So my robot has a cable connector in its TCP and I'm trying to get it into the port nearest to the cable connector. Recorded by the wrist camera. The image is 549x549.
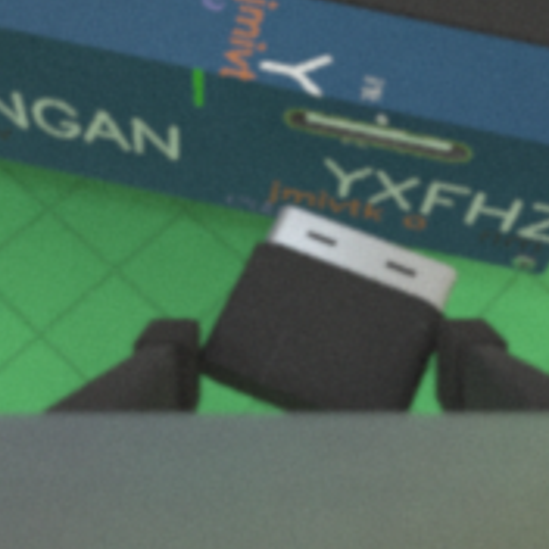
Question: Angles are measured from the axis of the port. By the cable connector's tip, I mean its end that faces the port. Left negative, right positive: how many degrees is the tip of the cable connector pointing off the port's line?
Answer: 12.3°

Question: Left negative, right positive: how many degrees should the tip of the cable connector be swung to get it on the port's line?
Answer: -12.3°

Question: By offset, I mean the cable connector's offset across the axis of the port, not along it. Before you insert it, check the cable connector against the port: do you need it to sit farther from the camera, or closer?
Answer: Closer

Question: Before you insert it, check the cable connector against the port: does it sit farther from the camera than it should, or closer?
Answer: Farther

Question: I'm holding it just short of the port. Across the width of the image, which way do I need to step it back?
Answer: To the left.

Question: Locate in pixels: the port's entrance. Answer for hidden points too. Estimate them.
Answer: (377, 136)

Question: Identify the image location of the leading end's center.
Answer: (368, 241)

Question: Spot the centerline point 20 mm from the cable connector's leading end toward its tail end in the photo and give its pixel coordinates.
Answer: (324, 337)

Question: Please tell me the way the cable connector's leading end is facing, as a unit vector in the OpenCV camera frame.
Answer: [0.40, -0.81, 0.43]

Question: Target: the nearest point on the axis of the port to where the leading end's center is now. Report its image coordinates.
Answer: (358, 232)

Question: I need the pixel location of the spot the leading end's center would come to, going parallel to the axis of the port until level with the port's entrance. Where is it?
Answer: (387, 146)

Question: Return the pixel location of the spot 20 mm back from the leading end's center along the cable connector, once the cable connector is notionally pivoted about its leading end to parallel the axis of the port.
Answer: (348, 345)
